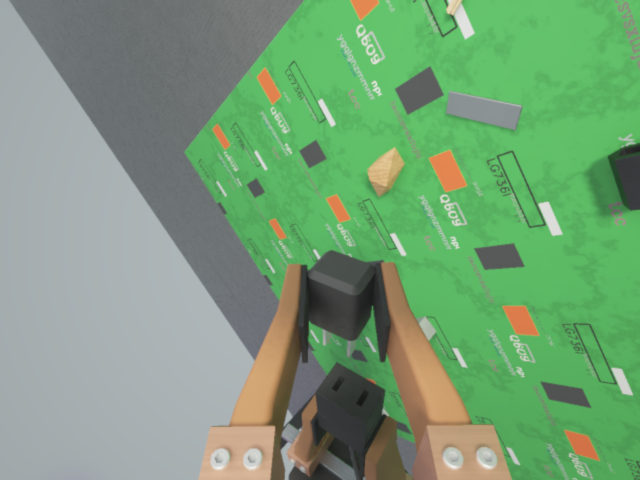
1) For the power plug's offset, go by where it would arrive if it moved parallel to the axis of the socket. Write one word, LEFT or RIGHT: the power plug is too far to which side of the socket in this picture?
LEFT

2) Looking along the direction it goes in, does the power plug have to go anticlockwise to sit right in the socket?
No

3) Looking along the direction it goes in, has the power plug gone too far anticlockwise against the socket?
Yes

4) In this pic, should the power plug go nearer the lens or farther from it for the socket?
Nearer

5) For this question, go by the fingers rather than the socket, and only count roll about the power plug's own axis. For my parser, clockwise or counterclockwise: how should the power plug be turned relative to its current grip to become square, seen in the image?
counterclockwise

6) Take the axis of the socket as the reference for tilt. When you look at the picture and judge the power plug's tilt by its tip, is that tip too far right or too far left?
The tip is too far left.

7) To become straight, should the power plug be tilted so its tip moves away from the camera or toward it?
It should be tilted so its tip moves away from the camera.

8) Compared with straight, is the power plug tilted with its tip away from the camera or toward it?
It's tilted with its tip toward the camera.

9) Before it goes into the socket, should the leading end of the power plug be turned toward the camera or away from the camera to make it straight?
away
